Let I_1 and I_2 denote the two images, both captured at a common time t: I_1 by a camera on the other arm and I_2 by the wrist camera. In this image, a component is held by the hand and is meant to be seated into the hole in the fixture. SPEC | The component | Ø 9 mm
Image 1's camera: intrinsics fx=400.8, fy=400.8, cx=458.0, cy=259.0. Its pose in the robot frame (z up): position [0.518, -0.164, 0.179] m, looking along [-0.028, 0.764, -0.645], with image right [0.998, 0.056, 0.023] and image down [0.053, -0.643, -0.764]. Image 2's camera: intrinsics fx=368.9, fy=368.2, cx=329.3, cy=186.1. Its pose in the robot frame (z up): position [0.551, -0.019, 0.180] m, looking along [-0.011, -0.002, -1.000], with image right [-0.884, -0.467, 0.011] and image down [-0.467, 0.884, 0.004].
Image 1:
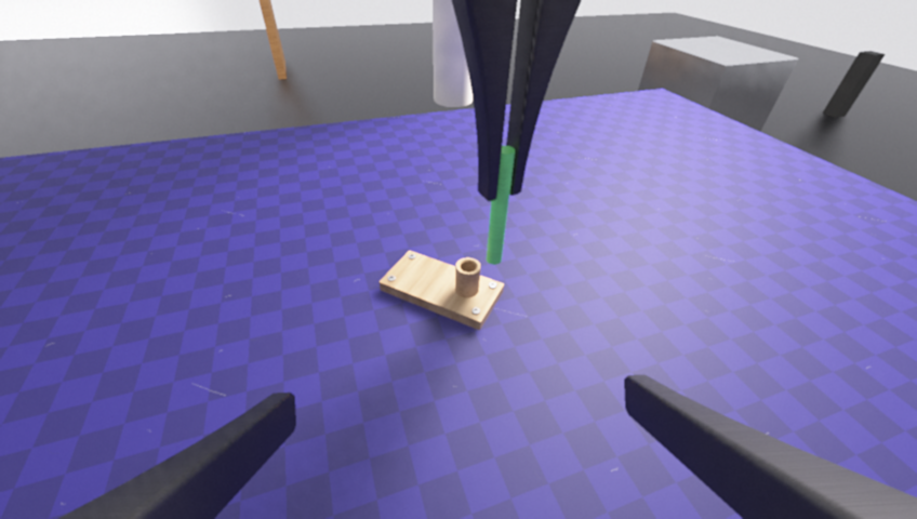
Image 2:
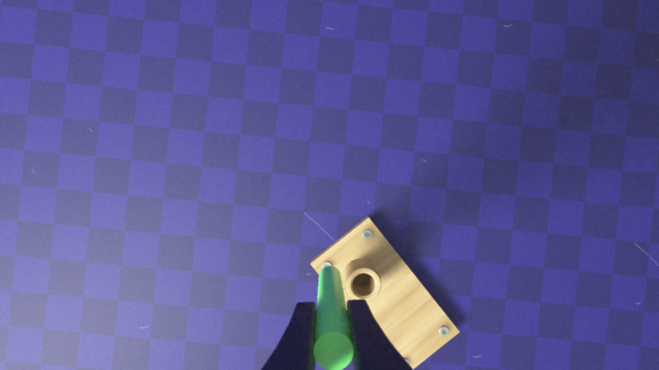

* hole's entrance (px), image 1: (468,265)
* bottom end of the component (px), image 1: (493,259)
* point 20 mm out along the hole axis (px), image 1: (469,238)
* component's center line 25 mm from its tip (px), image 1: (497,224)
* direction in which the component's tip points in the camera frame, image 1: [-0.02, 0.76, 0.65]
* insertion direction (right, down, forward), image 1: [-0.02, 0.76, 0.65]
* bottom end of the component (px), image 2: (330,276)
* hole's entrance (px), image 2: (363,285)
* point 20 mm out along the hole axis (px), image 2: (369,300)
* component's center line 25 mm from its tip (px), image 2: (330,295)
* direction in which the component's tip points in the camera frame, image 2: [-0.01, 0.00, 1.00]
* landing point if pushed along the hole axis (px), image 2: (329,274)
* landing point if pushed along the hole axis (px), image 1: (493,263)
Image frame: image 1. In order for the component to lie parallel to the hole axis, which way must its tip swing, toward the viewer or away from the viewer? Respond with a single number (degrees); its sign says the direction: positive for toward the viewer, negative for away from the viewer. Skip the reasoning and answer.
0
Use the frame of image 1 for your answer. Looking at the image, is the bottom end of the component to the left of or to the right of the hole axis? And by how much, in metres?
0.0145 m right
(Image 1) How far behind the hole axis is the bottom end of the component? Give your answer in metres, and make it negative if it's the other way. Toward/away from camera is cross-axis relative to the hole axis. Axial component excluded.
0.0033
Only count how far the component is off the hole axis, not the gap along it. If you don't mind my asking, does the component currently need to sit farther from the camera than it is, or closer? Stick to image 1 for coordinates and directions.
closer
